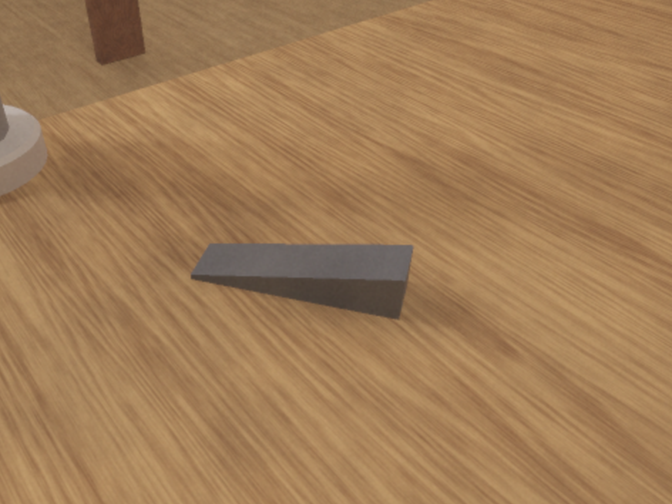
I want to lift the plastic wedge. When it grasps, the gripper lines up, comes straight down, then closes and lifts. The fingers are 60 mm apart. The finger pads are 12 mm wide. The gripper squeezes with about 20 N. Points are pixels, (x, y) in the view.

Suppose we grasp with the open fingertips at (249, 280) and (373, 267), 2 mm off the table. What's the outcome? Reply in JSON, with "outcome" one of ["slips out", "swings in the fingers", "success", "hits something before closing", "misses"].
{"outcome": "hits something before closing"}
